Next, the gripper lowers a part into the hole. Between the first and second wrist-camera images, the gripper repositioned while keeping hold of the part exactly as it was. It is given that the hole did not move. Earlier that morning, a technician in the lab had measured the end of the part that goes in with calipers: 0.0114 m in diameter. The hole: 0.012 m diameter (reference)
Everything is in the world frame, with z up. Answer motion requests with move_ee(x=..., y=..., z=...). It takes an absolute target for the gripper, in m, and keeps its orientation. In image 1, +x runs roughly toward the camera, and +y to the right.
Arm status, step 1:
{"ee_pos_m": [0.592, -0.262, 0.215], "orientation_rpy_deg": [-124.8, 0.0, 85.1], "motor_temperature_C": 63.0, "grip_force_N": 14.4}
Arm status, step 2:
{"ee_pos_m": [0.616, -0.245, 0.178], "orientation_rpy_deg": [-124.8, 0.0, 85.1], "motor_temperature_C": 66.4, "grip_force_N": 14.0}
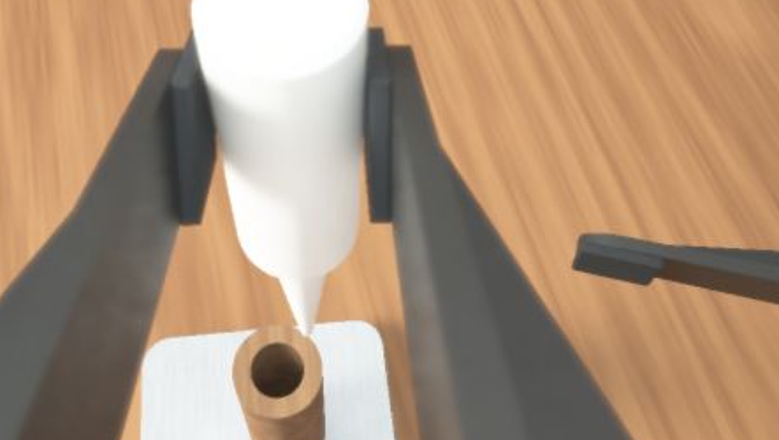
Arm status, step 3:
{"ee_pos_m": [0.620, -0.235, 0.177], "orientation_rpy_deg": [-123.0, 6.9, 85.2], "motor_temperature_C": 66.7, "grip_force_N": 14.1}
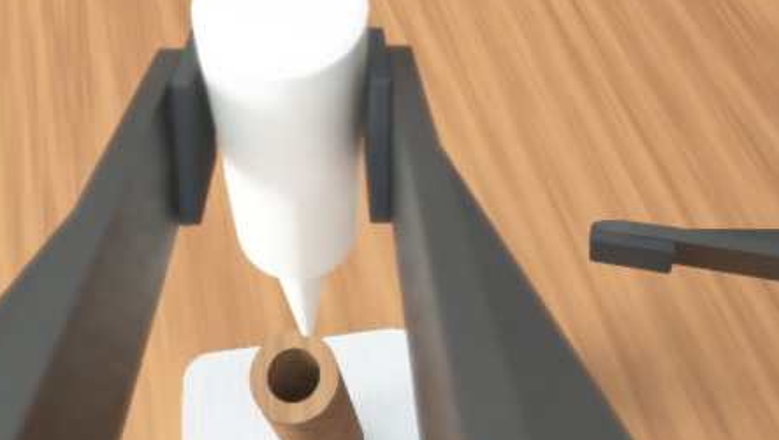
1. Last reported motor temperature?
66.7 C

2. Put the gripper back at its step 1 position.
move_ee(x=0.592, y=-0.262, z=0.215)

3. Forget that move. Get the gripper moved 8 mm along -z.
move_ee(x=0.620, y=-0.235, z=0.169)
